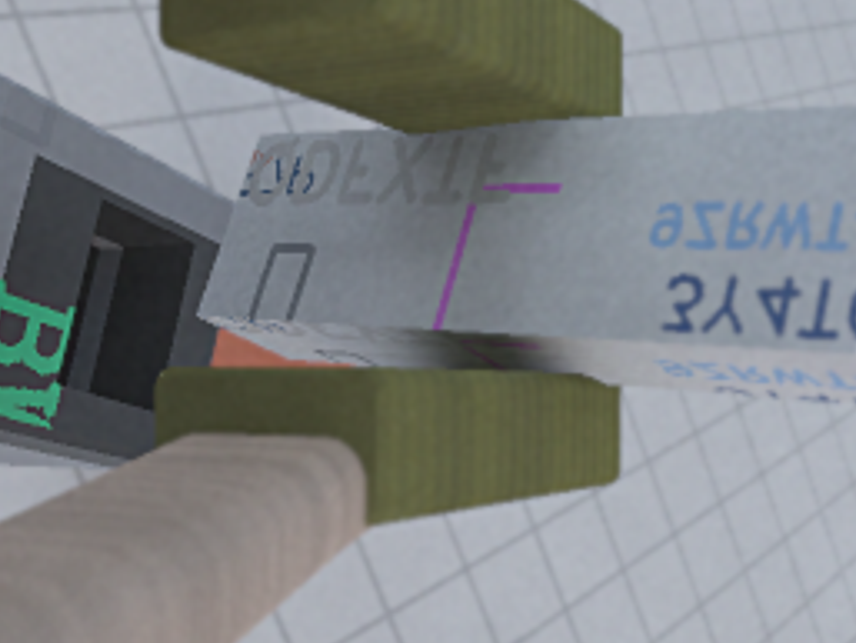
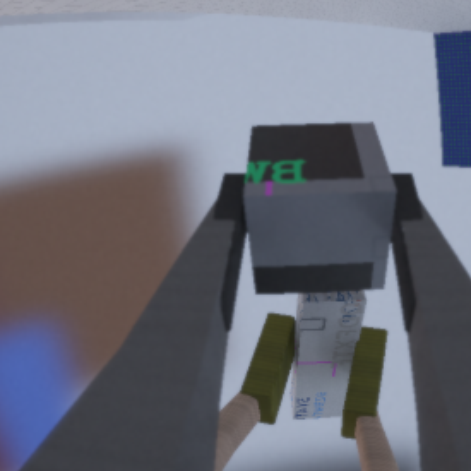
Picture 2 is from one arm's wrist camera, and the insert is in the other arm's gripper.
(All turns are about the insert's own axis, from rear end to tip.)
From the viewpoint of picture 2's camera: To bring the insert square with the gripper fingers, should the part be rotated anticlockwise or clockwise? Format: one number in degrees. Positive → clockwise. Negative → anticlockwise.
+19

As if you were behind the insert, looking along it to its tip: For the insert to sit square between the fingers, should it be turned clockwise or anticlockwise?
anticlockwise

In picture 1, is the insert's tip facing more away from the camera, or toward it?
away

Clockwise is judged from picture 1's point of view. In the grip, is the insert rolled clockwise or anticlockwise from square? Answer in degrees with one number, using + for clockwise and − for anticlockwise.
+19

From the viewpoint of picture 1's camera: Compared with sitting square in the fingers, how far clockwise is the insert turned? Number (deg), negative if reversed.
+19
